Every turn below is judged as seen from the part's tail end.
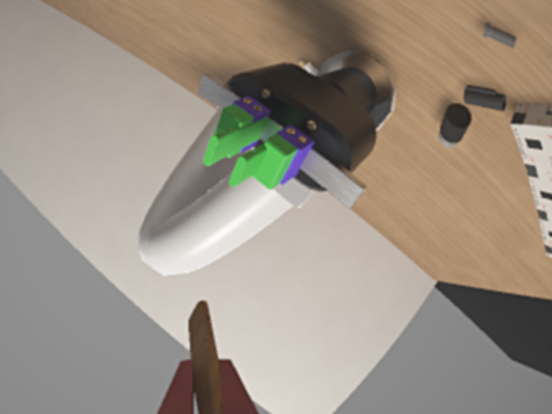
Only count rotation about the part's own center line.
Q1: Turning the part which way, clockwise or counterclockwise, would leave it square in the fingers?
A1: Counterclockwise

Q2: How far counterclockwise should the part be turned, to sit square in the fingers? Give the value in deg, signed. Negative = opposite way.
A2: 28
